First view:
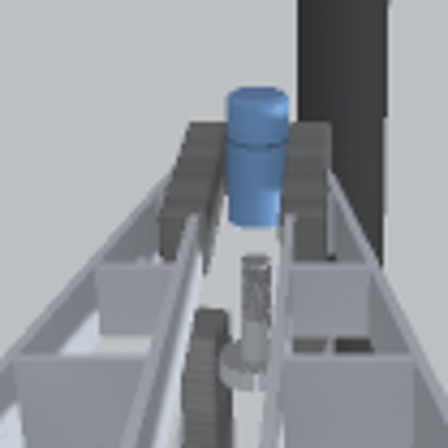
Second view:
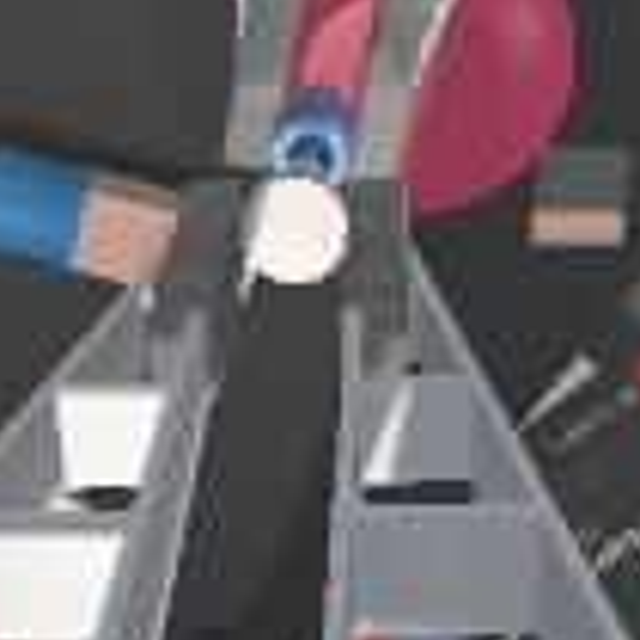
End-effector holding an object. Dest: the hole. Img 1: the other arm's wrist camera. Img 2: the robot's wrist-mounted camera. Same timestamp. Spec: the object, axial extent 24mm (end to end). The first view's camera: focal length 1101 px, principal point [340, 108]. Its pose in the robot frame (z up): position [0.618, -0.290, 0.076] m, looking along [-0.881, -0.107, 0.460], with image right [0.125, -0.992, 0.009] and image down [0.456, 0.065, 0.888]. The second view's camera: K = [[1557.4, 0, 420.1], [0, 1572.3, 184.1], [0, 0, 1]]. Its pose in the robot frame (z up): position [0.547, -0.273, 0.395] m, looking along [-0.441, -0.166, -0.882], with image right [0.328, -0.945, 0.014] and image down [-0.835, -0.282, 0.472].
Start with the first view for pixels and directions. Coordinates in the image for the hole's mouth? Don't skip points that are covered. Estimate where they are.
[257, 216]

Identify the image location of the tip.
[255, 259]

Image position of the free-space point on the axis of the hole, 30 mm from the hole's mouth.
[257, 360]

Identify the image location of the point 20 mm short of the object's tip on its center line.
[255, 353]

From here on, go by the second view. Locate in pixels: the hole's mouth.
[309, 157]

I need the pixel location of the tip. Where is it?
[304, 174]

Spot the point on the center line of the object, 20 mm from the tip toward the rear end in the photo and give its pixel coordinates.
[296, 220]

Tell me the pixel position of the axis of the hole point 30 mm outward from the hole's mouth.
[299, 223]

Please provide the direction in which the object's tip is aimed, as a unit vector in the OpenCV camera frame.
[-0.02, -0.30, 0.95]

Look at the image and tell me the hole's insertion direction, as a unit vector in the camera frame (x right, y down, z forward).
[-0.02, -0.30, 0.95]

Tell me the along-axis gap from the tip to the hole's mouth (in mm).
9 mm

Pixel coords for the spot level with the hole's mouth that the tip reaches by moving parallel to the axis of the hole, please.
[307, 157]

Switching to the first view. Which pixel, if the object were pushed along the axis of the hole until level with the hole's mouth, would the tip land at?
[255, 216]
